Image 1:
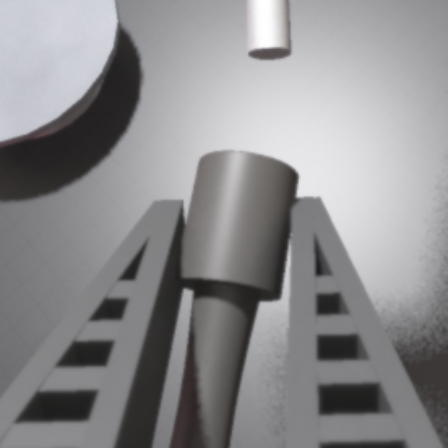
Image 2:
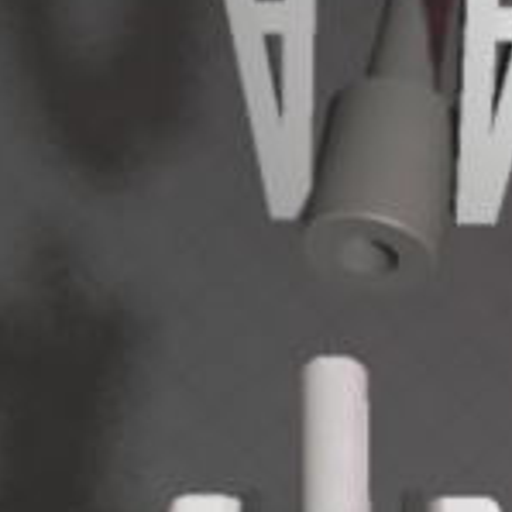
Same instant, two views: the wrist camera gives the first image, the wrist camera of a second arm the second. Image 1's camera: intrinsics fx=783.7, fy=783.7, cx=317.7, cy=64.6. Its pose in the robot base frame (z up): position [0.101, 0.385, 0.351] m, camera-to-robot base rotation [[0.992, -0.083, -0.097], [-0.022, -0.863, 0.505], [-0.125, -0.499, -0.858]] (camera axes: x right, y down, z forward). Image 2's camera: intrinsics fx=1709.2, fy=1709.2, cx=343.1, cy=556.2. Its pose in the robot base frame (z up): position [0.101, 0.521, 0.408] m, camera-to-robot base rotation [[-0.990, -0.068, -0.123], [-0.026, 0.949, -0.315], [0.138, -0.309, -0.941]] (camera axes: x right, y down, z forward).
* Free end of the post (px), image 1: (269,53)
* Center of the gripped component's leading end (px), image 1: (249,167)
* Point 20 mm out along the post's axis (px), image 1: (274,182)
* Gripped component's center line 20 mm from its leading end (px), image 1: (225,304)
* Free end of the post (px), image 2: (333,377)
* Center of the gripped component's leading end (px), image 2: (366,256)
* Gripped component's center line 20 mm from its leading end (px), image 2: (397,108)
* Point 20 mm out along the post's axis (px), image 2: (332,231)
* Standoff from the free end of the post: 18 mm
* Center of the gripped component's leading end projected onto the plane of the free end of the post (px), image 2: (369,384)
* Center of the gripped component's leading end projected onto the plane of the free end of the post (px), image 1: (246,57)
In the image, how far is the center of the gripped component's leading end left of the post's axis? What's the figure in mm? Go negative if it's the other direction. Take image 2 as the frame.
-4
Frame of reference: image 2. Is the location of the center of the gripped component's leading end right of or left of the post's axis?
Right
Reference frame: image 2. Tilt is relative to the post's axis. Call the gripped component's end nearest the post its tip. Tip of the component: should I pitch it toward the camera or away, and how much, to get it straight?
Toward, 8.8°
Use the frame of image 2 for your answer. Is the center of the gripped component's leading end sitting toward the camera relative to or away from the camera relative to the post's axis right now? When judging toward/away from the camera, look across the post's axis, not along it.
Away
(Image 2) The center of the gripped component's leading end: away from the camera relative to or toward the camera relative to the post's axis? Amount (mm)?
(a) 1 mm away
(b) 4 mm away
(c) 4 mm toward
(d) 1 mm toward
a
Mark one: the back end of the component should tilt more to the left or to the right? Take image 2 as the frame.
left
